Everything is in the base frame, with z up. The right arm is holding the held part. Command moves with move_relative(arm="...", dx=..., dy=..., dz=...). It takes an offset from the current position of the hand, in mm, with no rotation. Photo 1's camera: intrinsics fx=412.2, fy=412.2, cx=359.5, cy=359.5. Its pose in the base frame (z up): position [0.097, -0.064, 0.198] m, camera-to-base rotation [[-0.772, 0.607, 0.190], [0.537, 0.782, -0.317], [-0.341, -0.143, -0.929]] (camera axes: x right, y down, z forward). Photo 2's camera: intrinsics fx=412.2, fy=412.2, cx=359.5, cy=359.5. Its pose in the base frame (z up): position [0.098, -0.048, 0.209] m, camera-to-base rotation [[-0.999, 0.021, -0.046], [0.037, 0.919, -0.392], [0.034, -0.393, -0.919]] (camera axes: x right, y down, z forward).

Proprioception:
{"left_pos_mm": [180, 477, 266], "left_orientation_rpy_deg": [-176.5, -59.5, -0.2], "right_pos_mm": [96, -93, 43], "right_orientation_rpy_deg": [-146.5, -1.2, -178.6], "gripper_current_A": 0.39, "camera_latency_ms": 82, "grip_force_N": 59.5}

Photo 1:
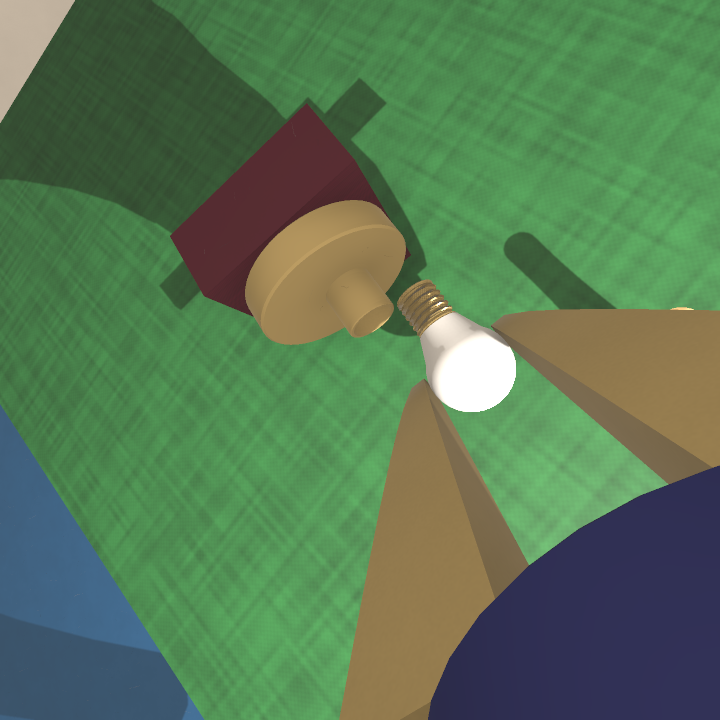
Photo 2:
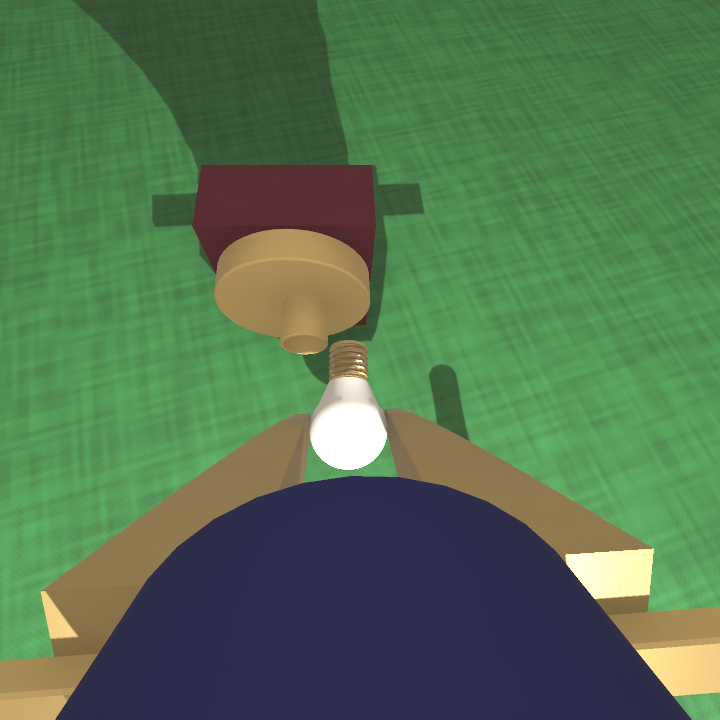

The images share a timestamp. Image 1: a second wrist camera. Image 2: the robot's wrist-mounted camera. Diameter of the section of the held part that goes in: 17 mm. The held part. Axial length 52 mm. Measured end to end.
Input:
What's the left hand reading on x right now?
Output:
180 mm
